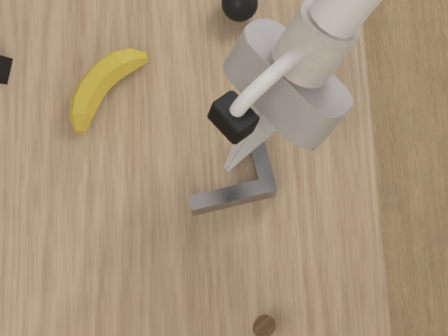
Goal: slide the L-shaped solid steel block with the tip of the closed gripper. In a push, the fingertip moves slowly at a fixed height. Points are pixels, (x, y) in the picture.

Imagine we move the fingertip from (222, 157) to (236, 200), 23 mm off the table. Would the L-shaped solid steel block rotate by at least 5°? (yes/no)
yes
